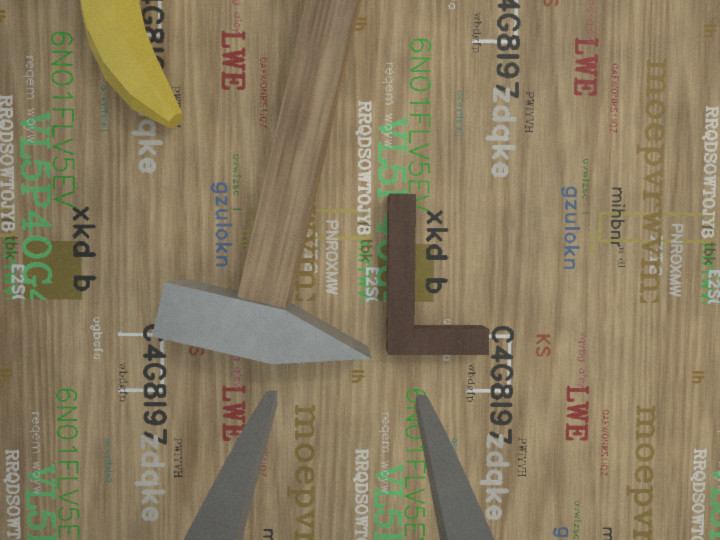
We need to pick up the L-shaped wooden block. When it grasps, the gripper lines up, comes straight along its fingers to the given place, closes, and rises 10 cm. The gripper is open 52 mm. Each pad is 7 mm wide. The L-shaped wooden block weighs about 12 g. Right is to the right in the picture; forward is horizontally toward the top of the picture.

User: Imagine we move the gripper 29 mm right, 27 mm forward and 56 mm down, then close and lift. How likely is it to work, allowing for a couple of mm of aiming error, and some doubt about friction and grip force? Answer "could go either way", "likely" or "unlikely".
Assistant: unlikely

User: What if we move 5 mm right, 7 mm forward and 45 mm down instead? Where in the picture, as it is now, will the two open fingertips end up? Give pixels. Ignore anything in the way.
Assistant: [304, 349] and [410, 353]

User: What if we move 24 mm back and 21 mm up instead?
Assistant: [265, 492] and [425, 495]

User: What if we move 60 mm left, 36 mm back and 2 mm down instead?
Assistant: [120, 488] and [258, 492]

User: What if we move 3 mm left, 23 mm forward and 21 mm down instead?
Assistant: [278, 326] and [400, 330]

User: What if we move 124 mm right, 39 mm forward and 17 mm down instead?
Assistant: [582, 289] and [703, 293]

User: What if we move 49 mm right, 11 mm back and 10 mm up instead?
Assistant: [410, 436] and [556, 440]

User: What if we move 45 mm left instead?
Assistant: [156, 397] and [296, 401]

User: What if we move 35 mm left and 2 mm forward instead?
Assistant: [184, 392] and [323, 396]
